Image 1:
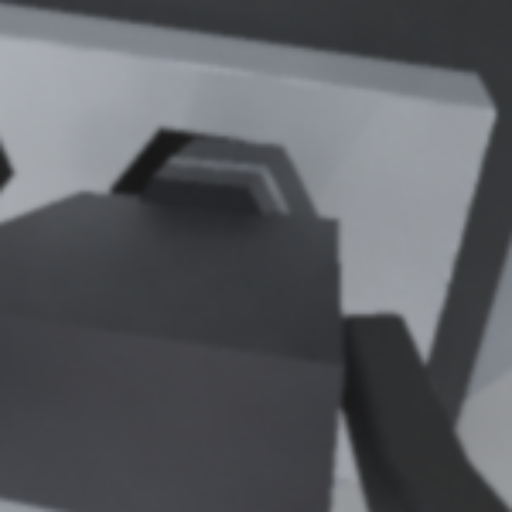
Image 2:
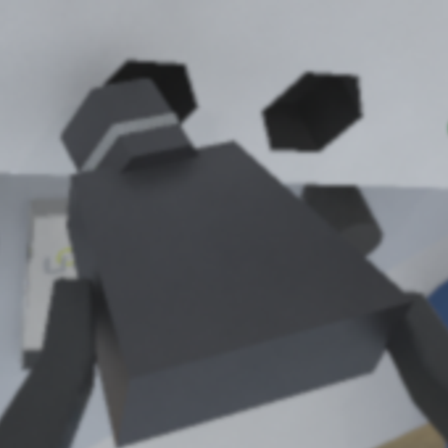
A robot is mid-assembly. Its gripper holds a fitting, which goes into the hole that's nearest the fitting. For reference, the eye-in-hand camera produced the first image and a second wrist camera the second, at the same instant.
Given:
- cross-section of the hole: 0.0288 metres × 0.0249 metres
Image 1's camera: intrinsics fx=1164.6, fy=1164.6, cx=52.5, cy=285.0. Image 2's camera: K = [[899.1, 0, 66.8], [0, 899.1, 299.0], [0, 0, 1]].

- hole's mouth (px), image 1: (191, 202)
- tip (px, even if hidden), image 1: (238, 211)
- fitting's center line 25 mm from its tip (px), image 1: (196, 263)
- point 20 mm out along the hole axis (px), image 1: (179, 245)
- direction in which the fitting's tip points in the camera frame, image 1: [0.38, -0.36, 0.85]
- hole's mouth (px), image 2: (143, 104)
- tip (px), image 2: (114, 123)
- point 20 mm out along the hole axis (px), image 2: (161, 159)
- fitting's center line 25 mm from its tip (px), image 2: (156, 194)
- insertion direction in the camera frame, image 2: [-0.16, -0.76, 0.63]
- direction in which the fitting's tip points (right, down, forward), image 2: [-0.34, -0.74, 0.58]
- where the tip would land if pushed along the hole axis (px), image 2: (109, 109)
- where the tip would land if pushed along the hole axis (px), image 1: (239, 200)
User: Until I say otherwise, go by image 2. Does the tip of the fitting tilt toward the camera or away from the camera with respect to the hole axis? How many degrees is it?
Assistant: 5.1 deg toward
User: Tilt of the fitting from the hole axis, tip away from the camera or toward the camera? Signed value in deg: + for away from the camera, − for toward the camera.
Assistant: -5.1
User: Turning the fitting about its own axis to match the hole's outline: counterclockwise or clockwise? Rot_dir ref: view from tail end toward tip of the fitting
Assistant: clockwise
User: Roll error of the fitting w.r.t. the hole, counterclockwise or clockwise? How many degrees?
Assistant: 7.5 deg counterclockwise
